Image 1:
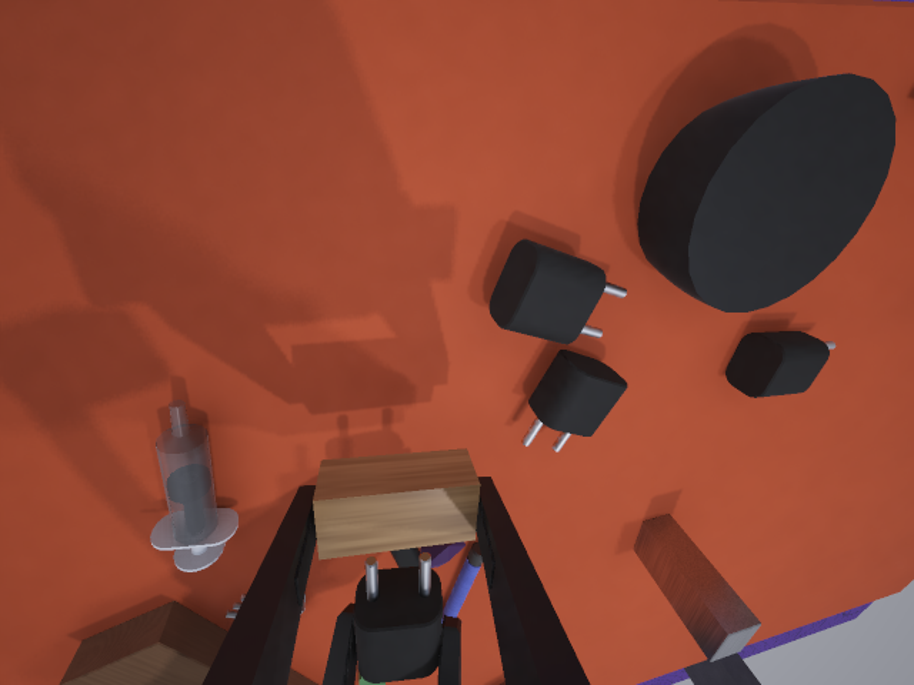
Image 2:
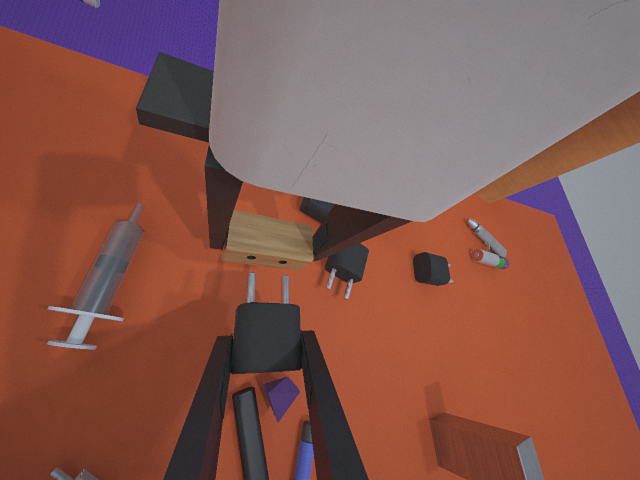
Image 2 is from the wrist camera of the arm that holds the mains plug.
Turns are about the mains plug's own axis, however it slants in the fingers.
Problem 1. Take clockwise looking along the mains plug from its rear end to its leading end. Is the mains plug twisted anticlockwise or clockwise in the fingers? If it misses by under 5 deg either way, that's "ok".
clockwise
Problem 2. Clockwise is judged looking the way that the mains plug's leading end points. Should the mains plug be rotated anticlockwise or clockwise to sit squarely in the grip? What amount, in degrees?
anticlockwise, 14 deg
